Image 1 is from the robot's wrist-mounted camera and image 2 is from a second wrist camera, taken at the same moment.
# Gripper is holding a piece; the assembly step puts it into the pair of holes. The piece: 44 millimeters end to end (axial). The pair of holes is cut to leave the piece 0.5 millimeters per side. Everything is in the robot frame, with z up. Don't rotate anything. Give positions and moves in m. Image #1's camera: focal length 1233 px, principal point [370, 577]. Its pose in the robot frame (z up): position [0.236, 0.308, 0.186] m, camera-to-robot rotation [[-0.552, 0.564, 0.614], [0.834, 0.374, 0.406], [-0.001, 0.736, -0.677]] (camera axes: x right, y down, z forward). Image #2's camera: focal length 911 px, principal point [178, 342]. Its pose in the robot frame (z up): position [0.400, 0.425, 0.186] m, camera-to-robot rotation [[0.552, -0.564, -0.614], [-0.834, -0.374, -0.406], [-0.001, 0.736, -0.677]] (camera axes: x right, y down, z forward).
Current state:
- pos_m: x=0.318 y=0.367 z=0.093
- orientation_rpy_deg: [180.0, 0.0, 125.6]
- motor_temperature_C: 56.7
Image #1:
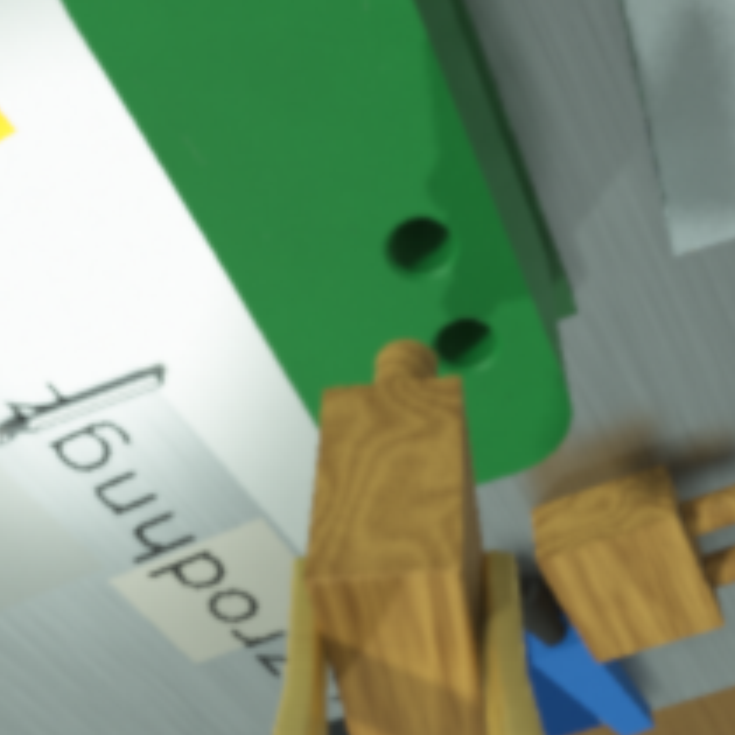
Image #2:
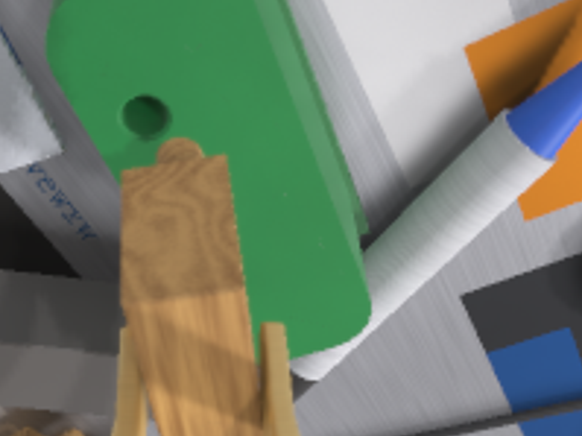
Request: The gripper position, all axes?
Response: x=0.318 y=0.367 z=0.093
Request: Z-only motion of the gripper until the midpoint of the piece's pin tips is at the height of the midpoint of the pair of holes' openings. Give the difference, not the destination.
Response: x=0.000 y=0.000 z=-0.019
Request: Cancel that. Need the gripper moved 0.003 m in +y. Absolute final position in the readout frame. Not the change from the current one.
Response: x=0.318 y=0.370 z=0.093
